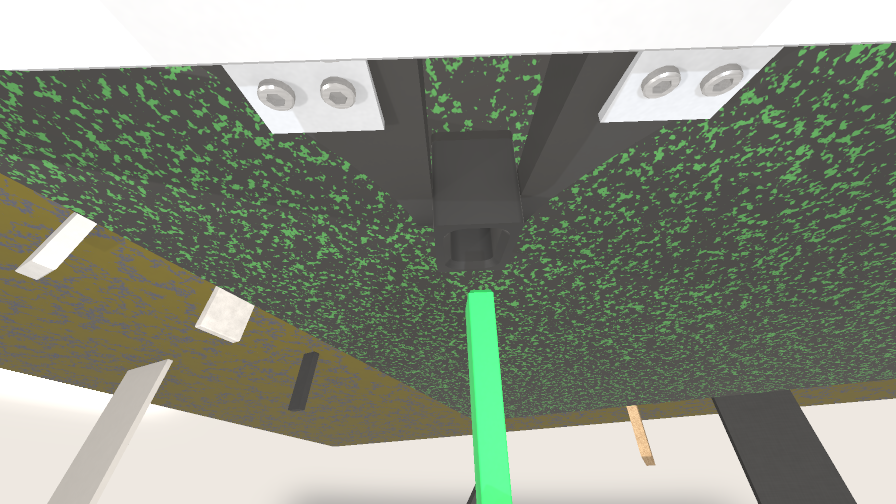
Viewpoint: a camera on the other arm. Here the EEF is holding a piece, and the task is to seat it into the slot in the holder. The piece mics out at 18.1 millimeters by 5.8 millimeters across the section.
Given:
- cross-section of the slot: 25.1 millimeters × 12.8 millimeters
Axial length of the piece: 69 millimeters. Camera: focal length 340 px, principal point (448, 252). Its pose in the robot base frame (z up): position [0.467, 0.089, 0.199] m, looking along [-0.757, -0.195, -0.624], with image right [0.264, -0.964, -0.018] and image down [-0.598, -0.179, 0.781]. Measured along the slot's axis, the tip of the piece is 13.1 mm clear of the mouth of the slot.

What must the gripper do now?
It's lined up and straight, so slide it straight in.
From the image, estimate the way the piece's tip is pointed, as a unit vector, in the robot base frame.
[0.26, 0.13, -0.96]
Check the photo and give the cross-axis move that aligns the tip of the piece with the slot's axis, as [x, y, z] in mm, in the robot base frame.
[0.0, 0.0, 0.0]
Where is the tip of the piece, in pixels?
(477, 298)
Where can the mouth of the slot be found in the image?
(474, 251)
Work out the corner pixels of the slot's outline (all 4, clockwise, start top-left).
(450, 232), (504, 230), (492, 266), (450, 267)
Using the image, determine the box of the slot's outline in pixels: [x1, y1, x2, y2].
[450, 230, 504, 267]
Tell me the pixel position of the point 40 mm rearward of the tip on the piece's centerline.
(491, 481)
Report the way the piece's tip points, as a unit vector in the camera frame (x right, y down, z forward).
[-0.04, -0.93, 0.37]
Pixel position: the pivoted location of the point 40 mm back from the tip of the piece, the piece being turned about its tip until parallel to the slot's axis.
(491, 481)
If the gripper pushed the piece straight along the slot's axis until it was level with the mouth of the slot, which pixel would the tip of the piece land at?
(474, 251)
